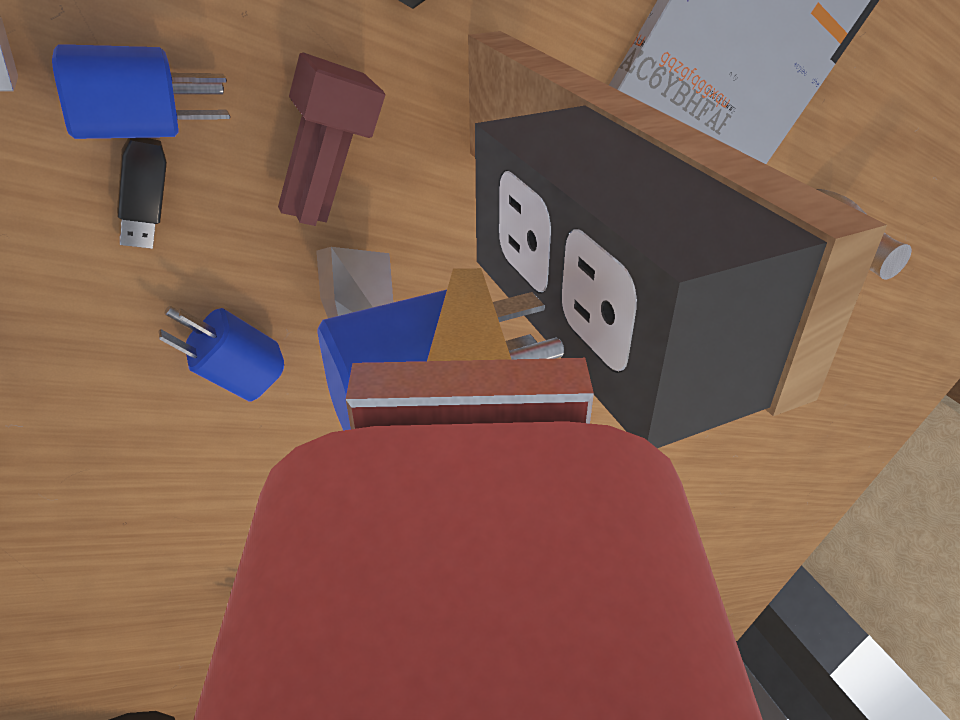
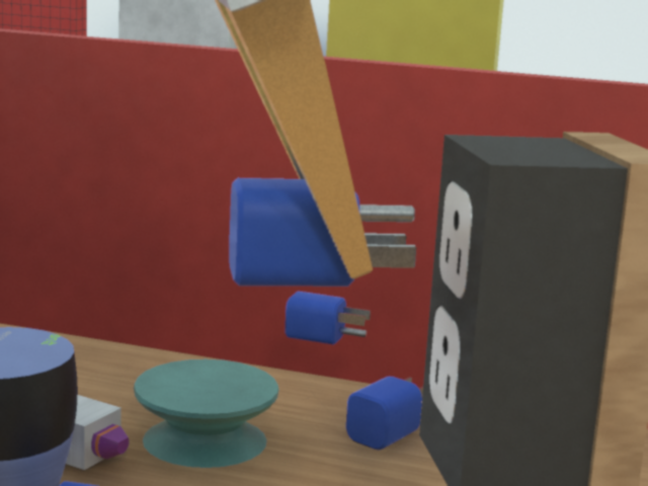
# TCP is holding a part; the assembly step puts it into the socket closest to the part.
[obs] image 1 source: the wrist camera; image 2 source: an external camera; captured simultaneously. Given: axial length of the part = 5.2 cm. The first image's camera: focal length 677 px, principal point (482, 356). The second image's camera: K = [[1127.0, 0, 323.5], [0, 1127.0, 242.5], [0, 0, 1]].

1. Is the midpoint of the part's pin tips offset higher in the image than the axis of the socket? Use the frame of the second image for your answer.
yes
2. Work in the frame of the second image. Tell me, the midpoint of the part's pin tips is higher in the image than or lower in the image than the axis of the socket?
higher
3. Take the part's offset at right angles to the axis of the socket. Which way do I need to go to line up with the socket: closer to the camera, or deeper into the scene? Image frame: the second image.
Deeper into the scene.
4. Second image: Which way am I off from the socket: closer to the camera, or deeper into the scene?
Closer to the camera.
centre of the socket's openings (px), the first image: (594, 300)
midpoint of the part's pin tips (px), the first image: (548, 333)
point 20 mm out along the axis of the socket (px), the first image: (522, 319)
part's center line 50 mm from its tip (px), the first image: (345, 390)
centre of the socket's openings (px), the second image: (454, 239)
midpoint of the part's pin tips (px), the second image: (411, 233)
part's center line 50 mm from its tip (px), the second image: (240, 231)
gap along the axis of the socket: 14.3 mm
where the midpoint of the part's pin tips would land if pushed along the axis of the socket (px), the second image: (459, 234)
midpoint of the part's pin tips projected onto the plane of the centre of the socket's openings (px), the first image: (598, 319)
